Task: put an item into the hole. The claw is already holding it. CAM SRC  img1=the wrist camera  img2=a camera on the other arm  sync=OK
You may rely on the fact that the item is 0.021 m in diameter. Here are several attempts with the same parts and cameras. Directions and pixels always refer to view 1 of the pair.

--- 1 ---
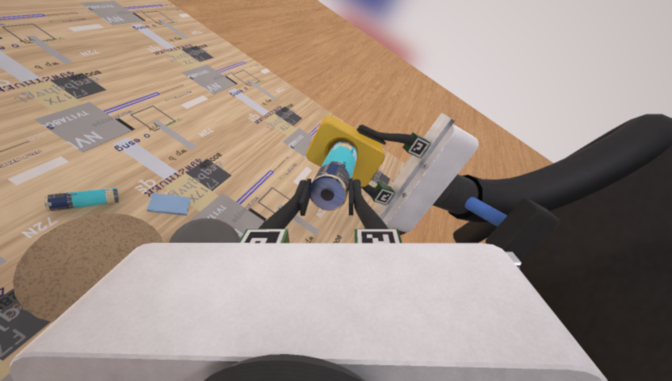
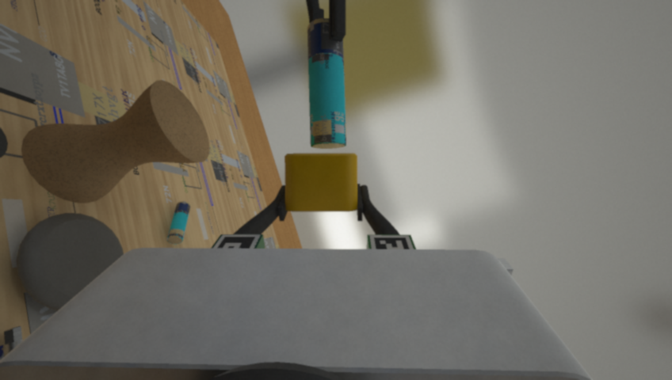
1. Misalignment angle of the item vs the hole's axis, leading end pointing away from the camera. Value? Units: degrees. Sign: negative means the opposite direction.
1
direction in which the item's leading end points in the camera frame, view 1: [0.15, -0.40, 0.90]

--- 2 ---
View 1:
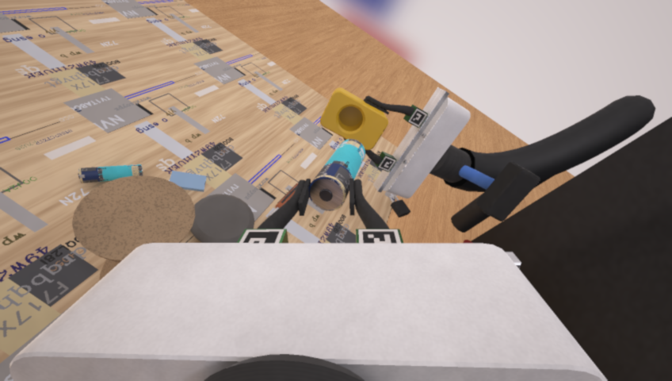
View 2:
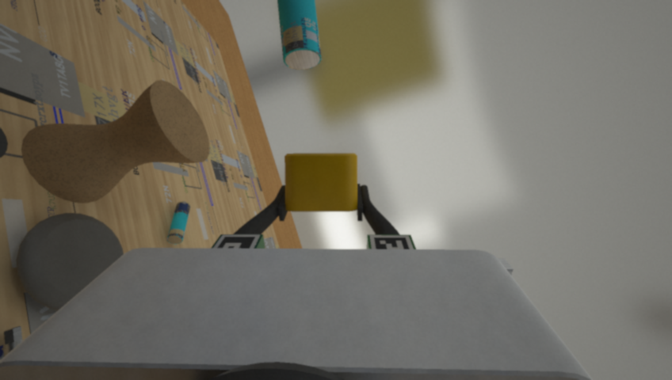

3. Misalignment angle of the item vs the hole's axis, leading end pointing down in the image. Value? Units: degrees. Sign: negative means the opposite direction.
-1
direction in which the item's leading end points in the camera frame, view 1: [0.25, -0.43, 0.87]
